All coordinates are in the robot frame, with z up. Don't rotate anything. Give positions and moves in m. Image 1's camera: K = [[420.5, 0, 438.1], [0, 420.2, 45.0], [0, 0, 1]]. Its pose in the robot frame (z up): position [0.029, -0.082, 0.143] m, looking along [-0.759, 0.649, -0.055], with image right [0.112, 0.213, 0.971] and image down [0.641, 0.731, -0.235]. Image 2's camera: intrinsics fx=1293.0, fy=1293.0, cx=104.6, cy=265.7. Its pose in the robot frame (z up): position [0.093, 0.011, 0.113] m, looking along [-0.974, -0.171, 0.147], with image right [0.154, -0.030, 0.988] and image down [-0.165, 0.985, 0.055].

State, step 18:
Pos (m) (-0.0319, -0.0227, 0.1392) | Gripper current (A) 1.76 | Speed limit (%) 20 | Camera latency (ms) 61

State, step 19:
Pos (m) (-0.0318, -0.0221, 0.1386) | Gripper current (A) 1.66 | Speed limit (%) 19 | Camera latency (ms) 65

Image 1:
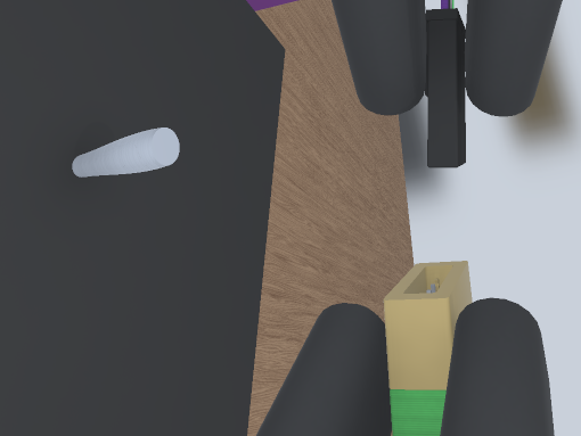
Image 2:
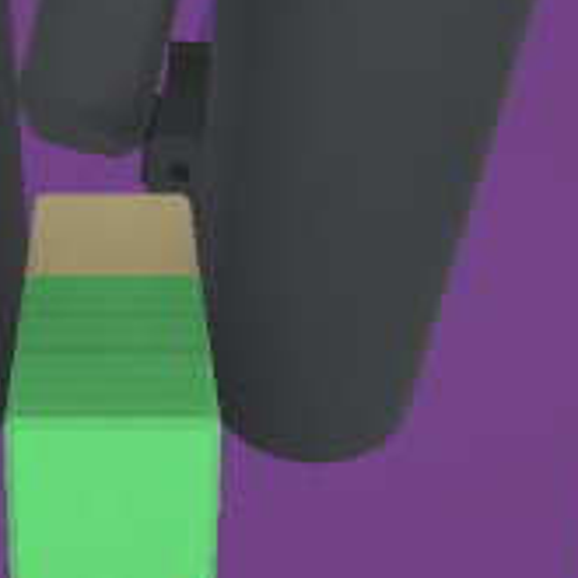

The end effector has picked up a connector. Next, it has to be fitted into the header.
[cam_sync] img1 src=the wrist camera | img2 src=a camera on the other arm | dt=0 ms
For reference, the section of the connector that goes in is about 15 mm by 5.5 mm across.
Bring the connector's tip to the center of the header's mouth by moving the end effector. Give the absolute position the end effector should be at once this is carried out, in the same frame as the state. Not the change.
(-0.0169, -0.0108, 0.1309)
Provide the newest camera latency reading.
65 ms
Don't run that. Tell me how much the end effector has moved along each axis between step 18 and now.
(0.0001, 0.0006, -0.0006)
